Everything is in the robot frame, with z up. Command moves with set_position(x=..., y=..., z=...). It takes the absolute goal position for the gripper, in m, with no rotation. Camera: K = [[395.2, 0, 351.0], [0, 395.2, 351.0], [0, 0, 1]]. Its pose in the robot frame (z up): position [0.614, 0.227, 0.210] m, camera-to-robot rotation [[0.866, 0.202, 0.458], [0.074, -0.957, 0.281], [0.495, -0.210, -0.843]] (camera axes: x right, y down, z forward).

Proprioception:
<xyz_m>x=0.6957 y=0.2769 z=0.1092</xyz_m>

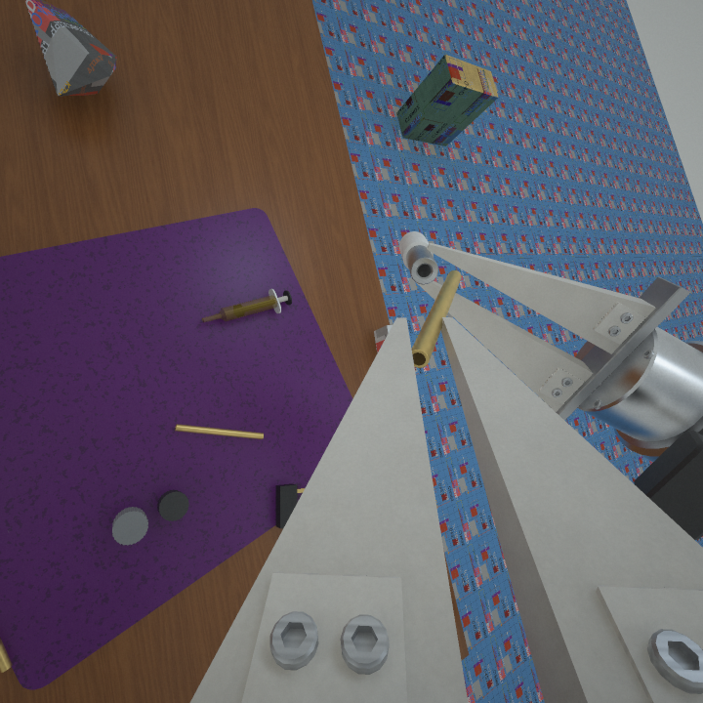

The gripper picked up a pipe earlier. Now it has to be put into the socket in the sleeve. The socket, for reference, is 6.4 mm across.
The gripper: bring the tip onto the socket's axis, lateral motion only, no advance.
set_position(x=0.6856, y=0.2758, z=0.1027)
